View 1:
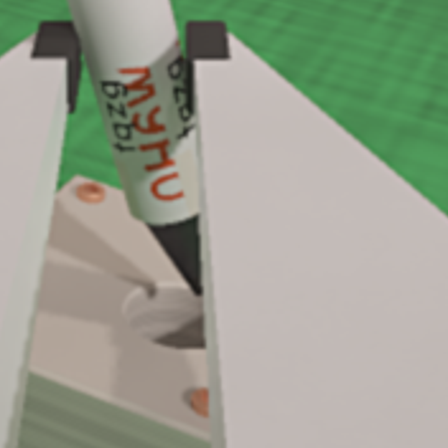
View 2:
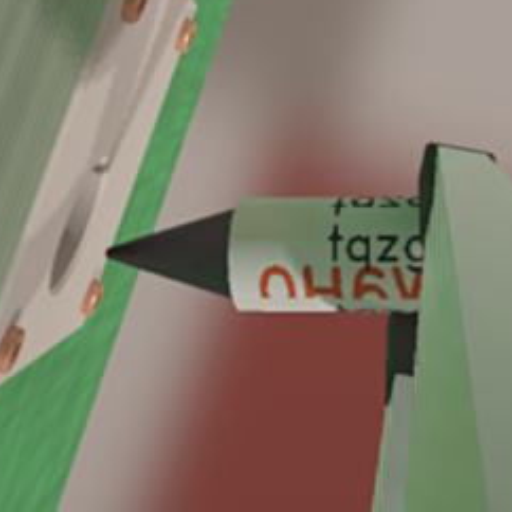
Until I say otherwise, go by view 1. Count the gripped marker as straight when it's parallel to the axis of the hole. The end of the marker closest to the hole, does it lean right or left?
It leans right.
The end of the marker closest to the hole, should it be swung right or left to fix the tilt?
It should be swung left.
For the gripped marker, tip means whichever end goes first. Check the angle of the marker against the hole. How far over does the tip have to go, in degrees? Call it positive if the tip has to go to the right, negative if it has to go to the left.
-21°
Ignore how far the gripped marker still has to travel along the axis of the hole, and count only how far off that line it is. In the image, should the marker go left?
Yes
